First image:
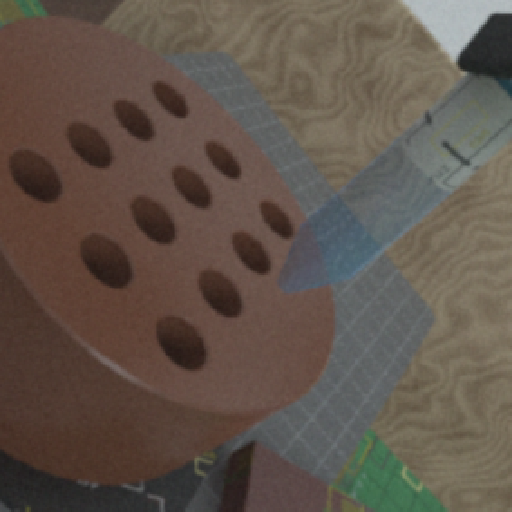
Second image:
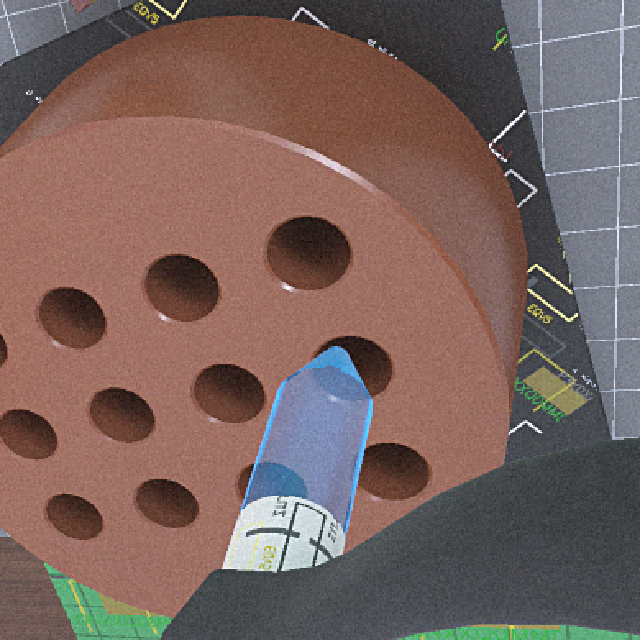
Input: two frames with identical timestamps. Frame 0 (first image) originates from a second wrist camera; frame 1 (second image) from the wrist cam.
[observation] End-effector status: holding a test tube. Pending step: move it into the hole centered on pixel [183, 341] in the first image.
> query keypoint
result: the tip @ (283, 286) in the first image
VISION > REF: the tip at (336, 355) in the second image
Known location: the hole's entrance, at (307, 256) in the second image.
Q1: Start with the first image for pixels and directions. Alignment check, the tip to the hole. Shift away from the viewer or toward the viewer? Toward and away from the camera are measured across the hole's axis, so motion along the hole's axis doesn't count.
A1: Away

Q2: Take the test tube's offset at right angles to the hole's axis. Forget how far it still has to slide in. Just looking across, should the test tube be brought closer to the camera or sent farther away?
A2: farther away

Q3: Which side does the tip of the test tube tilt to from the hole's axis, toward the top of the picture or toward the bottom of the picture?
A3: Down

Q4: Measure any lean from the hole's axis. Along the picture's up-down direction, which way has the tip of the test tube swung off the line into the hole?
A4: Downward

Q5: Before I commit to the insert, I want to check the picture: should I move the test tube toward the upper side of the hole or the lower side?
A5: Move it toward the upper side in the picture.

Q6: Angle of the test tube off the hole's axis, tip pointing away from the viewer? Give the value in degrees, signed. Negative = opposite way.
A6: 1

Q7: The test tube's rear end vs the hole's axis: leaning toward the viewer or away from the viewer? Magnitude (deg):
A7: 1° toward

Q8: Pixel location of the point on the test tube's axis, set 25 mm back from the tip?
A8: (347, 232)

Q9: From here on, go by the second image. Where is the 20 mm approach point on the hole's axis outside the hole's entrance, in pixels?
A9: (290, 296)

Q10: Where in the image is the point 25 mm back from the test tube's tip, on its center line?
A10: (316, 431)

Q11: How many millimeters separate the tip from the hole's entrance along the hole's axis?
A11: 54 mm

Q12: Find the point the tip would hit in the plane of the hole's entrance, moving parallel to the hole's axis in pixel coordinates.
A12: (376, 235)

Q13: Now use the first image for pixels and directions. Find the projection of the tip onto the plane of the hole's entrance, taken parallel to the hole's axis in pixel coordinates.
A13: (162, 370)

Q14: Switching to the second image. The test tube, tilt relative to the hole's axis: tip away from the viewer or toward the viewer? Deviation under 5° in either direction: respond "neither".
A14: neither

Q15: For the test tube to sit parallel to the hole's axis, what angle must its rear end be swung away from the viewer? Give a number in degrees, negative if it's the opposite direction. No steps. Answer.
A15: -2
